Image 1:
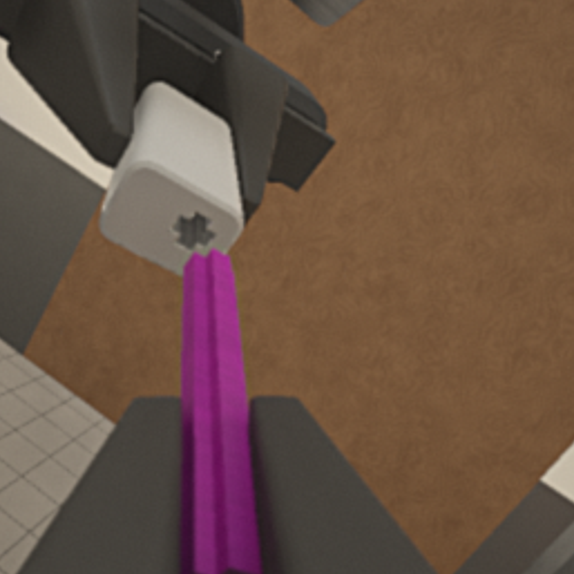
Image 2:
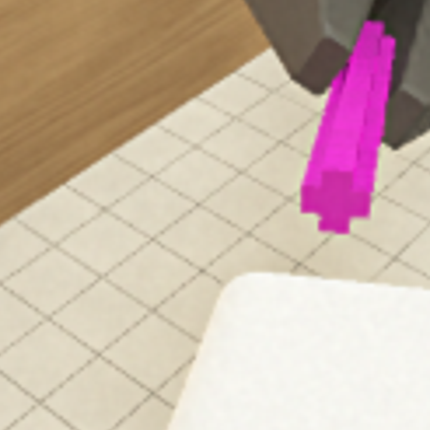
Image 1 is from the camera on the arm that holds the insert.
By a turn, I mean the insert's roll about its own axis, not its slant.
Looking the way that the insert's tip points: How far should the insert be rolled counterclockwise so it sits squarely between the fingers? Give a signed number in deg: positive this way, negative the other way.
+31
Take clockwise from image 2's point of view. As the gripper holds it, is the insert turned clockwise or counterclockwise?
counterclockwise
